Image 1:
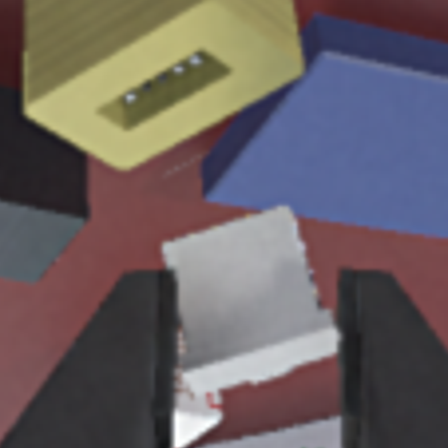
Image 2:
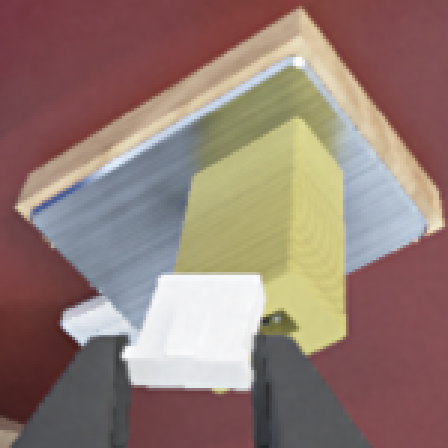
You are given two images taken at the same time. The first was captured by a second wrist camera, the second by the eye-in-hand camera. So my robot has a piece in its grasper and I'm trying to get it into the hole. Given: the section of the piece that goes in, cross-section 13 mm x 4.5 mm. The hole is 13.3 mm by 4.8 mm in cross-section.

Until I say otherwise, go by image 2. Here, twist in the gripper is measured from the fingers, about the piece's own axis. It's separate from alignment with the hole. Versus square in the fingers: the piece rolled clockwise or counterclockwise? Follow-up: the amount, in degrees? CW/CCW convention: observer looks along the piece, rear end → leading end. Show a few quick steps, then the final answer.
Across its leading end, its midline runs from (164, 286) to (262, 286)
Square in the fingers, that would run from (163, 278) to (263, 294)
So it's rolled about 13° counterclockwise
Answer: 13° counterclockwise

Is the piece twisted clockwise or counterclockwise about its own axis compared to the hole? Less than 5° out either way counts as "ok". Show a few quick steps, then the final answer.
Across its leading end, its midline runs from (164, 286) to (262, 286)
Matched to the hole, that would run from (174, 301) to (253, 270)
So it's rolled about 25° clockwise
Answer: clockwise

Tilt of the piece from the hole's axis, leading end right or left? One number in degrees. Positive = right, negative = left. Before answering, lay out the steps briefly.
Leading end at (212, 286)
10 mm back along its center line: (195, 343)
If it were straight, that would be at (204, 340)
The difference has a component of 9.0 px left
At about 8.35 px/mm, that's 9.0 / 8.35 = 1.1 mm
Its rear end leans asin(1.1 / 10) = 6° that way, so its leading end points right
Answer: 6

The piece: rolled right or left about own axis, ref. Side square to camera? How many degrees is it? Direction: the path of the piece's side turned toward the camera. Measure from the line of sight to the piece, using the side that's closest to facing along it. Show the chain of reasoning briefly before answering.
Across its leading end, its midline runs from (164, 286) to (262, 286)
Square to the camera, that would run from (164, 271) to (261, 300)
So it's rolled about 24° left
Answer: 24° left

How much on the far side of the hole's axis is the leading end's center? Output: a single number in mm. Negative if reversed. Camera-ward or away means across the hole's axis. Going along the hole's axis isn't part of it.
-14.8

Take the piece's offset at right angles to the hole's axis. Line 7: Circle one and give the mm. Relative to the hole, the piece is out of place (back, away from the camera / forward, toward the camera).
Forward, toward the camera, 14.8 mm

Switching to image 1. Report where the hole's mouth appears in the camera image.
(163, 91)

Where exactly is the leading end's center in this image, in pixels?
(229, 234)

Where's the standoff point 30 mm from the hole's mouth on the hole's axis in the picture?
(190, 387)

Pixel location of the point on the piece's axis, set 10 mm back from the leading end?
(252, 318)

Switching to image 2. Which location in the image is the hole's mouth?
(252, 336)

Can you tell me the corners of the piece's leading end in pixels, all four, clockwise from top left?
(160, 273), (259, 273), (265, 298), (168, 298)

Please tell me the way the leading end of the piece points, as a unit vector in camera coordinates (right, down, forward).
[0.23, -0.50, 0.84]

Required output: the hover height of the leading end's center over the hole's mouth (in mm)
7.0

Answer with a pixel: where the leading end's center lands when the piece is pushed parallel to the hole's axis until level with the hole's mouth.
(218, 252)

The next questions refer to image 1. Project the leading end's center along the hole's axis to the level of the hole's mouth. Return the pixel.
(222, 176)

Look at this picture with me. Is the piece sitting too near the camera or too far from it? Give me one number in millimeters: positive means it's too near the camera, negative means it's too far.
-15.2 mm

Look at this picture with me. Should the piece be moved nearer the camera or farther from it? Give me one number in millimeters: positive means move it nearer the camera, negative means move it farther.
+15.2 mm
